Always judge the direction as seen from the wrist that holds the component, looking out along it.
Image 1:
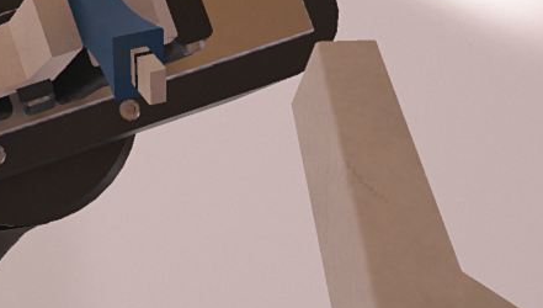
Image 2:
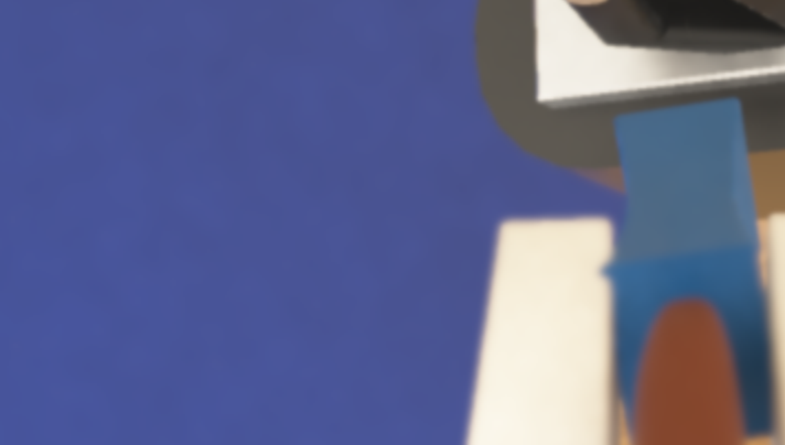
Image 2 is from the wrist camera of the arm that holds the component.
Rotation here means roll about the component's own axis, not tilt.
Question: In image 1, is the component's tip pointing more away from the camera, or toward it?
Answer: toward
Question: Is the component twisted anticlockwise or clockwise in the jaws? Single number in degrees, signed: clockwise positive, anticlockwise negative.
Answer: -7
